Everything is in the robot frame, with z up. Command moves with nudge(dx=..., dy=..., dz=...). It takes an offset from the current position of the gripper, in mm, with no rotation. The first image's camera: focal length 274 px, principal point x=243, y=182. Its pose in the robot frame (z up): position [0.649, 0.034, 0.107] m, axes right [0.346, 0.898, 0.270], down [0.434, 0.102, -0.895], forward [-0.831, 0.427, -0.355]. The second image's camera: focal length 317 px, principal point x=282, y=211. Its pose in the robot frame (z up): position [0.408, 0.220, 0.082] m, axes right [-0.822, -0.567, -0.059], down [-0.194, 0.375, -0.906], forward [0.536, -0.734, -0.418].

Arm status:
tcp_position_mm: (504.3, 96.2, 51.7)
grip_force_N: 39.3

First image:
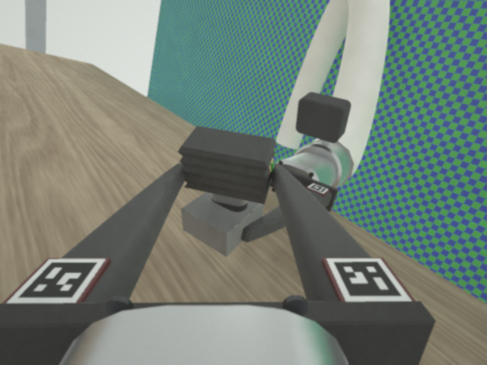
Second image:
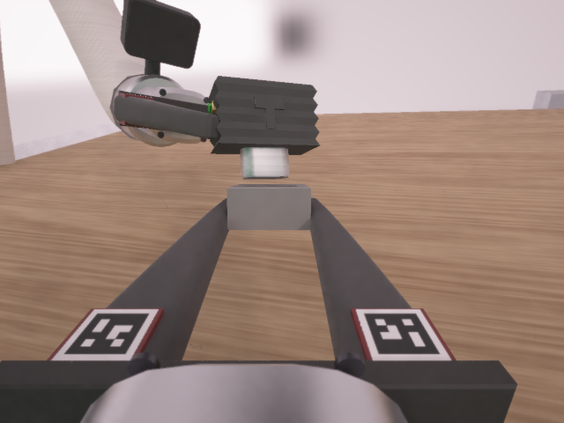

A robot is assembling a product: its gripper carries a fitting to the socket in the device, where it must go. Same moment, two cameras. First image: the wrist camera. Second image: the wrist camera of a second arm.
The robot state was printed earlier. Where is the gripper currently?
(504.3, 96.2, 51.7)
